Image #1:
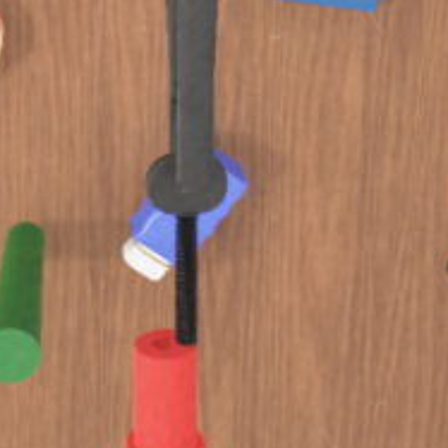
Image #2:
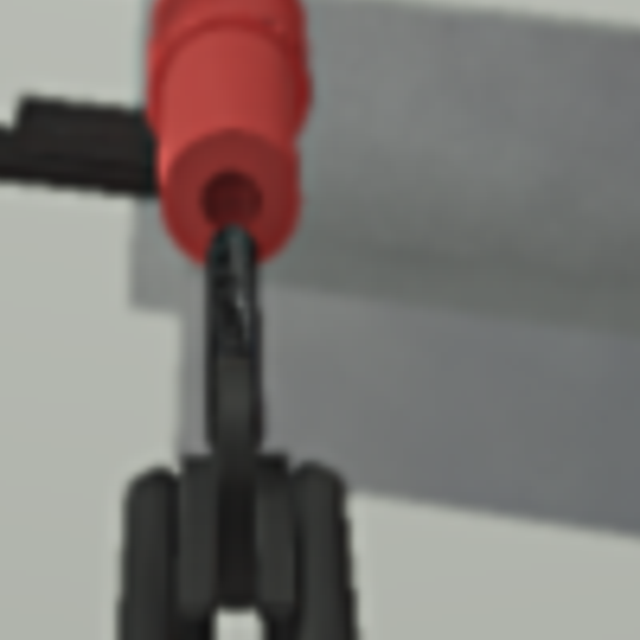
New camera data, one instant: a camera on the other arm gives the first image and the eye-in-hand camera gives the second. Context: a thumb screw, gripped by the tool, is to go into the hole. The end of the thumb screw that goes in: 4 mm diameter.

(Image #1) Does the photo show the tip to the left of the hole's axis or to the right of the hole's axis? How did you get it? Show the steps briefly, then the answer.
Tip at x=186, y=341, hole at x=165, y=343
Gap along the axis ≈ 0.1 mm
Pushed straight in, it lands at x=186, y=342
Its miss has a component of 20.8 px to the right
Scale that way ≈ 5.88 px/mm
Offset = 20.8 / 5.88 = 3.5 mm
Answer: right
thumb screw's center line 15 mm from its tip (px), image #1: x=186, y=253
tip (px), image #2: x=232, y=250
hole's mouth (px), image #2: x=230, y=200
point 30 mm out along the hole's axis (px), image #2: x=234, y=455
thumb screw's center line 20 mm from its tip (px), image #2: x=234, y=415
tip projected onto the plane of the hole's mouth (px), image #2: x=232, y=249
